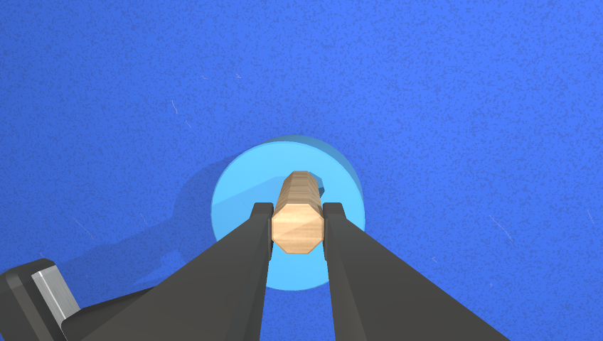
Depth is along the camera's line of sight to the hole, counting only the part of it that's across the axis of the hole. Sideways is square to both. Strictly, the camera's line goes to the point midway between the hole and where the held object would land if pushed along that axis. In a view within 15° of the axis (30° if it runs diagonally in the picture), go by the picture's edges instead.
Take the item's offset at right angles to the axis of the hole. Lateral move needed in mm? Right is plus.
4.0 mm
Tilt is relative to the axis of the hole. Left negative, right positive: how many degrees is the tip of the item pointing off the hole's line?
-5°
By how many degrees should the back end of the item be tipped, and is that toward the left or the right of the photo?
5°, toward the left.
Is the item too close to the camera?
Yes.
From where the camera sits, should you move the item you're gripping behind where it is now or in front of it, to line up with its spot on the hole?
Behind
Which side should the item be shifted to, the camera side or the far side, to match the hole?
The far side, 1.6 mm.
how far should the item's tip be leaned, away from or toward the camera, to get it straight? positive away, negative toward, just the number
-6°
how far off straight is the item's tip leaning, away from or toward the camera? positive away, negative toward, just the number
+6°
